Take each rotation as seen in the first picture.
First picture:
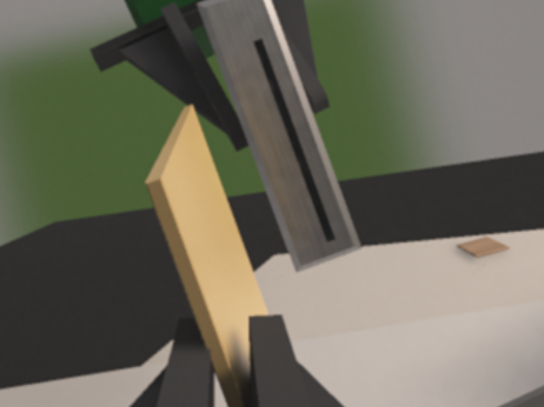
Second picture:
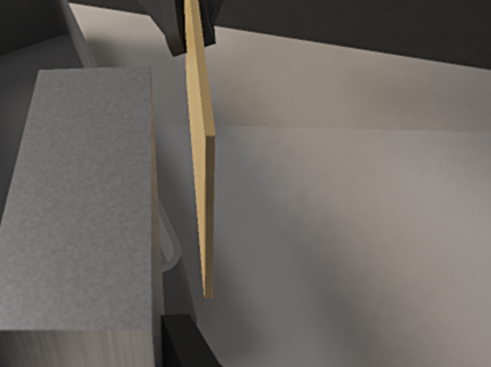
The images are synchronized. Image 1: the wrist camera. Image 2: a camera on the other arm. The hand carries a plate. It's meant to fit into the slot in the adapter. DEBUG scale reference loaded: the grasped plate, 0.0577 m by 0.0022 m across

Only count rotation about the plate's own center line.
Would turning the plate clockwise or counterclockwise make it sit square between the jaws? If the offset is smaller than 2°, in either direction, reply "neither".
Clockwise

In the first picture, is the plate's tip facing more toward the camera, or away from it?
Away
